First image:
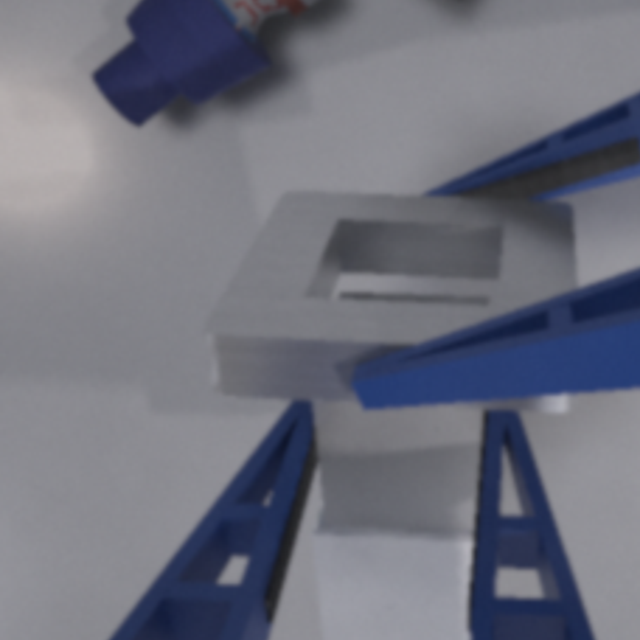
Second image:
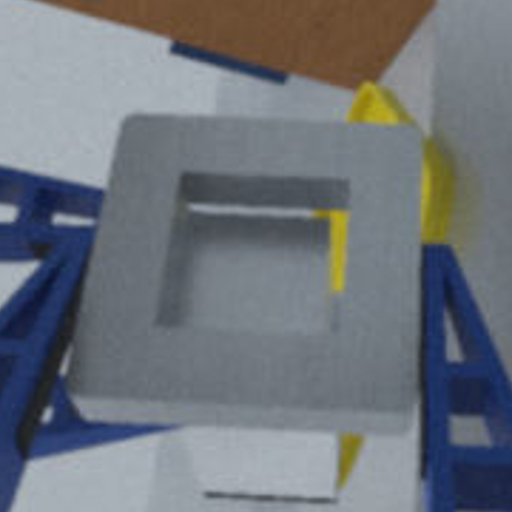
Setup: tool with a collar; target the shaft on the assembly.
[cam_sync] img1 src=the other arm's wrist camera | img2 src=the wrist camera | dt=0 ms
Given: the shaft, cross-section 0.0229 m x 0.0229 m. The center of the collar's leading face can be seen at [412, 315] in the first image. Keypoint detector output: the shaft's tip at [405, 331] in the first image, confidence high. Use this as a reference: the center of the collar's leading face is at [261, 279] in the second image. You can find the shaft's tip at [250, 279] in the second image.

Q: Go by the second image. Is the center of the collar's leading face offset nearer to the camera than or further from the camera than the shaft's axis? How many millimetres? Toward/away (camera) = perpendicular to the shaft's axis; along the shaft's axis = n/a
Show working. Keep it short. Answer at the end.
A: The second image: leading end at [261, 279], shaft at [250, 279]
The first image: leading end at [412, 315], shaft at [405, 331]
Let g be the gap along the axis, d the offset away from the second image's camera, and s the offset to the right in the second image
s ≈ 1.6 mm
In the second image it looks -0.3 mm out along the axis: 0.49 g + 0.87 d - 0.01 s = -0.3
In the first image it looks 2.2 mm out along the axis: 0.87 g - 0.05 d + 0.5 s = 2.2
Solving: g = 1.5 mm, d = -1.2 mm
So: 1.2 mm nearer
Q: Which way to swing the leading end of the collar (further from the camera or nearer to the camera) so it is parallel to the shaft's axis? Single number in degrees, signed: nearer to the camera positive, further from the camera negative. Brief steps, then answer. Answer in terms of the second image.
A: If it were straight, the collar would be seen about 29° from end-on
It's seen about 28° from end-on
Its back end leans 29 - 28 = 1° nearer to the camera, so its leading end points further from the camera
So: 1
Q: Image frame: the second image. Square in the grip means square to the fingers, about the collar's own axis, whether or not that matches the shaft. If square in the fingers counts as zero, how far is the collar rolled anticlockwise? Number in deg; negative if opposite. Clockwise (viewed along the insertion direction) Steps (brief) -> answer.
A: Across its leading end, its midline runs from [107, 272] to [416, 286]
Square in the fingers, that would run from [107, 272] to [416, 286]
So it's rolled about 0°
So: 0
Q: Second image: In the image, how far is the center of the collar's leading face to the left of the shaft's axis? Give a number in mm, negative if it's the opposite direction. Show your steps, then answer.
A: Leading end at [261, 279], shaft at [250, 279]
Gap along the axis ≈ 1.6 mm
Pushed straight on, it lands at [262, 284]
Its miss has a component of 11.1 px to the right
Scale that way ≈ 6.76 px/mm
Offset = 11.1 / 6.76 = 1.6 mm
So: -1.6
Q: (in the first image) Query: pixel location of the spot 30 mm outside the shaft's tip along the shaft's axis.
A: [398, 126]
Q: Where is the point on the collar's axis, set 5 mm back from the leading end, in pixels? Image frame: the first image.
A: [411, 284]
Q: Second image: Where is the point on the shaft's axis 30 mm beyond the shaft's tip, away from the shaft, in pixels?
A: [229, 163]
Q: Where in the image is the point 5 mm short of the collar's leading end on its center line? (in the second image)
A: [258, 263]
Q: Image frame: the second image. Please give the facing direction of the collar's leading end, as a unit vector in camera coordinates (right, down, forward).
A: [0.00, 0.54, 0.84]
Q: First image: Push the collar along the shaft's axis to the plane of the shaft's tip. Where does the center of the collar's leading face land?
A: [412, 325]
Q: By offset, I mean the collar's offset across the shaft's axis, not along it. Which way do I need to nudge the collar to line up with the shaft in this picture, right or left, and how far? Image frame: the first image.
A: Left, 1.0 mm
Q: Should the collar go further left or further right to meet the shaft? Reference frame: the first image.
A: left
